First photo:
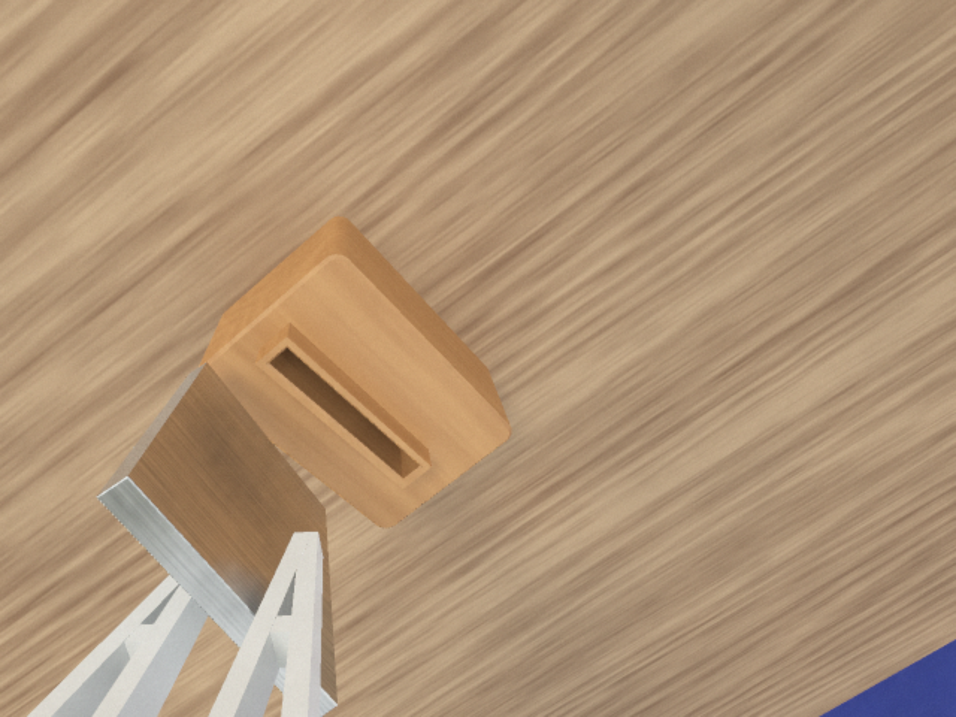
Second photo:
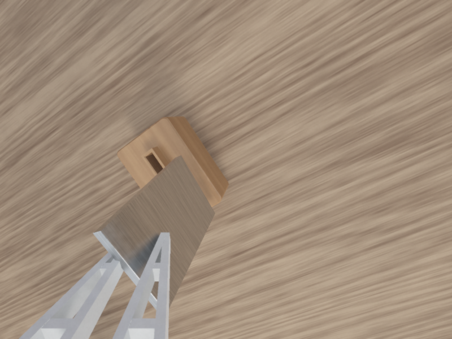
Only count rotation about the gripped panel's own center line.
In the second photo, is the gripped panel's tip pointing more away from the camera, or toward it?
Away
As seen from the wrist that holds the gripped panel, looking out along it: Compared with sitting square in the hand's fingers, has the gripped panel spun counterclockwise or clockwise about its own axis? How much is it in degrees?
Counterclockwise, 27.5°
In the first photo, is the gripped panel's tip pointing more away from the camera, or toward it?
Away
